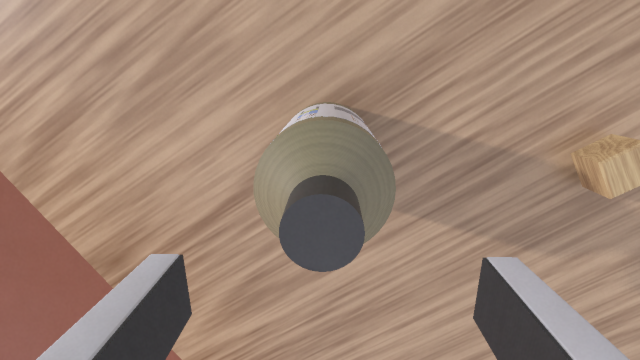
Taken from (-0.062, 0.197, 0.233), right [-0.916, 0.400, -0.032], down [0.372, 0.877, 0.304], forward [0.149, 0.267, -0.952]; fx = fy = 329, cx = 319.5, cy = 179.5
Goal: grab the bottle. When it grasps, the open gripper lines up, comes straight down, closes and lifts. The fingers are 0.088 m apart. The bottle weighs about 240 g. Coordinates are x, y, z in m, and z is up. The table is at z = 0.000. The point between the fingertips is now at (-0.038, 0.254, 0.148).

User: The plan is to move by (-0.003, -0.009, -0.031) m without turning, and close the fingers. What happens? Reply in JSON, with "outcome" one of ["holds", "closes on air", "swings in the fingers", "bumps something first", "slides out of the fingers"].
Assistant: {"outcome": "holds"}
